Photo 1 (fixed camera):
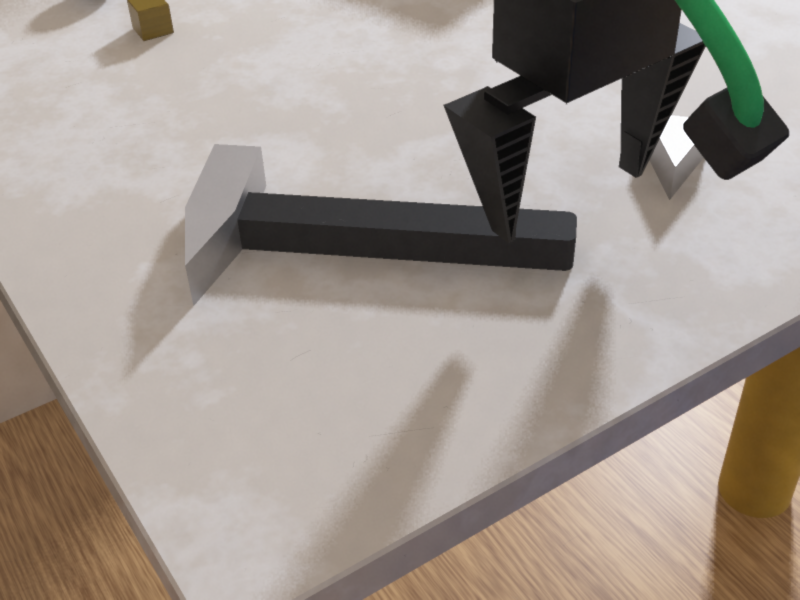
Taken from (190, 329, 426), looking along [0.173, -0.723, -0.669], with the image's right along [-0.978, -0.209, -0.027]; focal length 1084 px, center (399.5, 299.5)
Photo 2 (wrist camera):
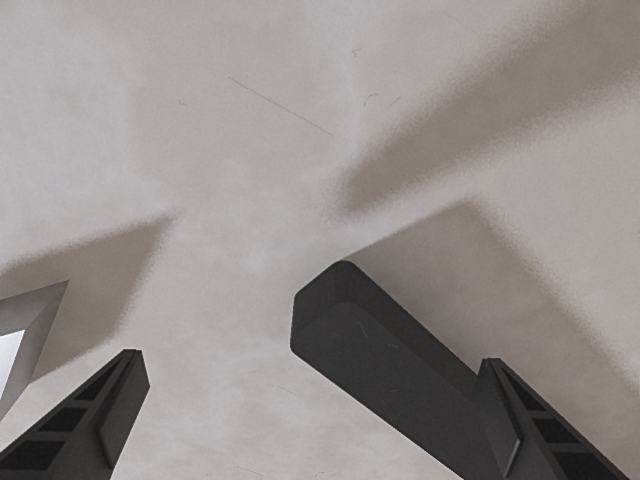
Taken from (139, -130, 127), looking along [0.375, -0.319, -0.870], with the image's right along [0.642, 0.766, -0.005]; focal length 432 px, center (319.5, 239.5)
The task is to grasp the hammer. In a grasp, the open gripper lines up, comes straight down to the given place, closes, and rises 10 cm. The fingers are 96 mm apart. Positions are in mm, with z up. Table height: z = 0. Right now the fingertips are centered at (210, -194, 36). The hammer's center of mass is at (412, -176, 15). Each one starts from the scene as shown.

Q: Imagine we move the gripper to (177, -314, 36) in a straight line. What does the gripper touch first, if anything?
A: Nothing

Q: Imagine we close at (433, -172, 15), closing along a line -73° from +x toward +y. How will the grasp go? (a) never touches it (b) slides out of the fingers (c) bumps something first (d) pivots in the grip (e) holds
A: c

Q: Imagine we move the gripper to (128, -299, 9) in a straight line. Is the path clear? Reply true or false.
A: false

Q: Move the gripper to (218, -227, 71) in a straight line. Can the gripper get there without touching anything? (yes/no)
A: yes
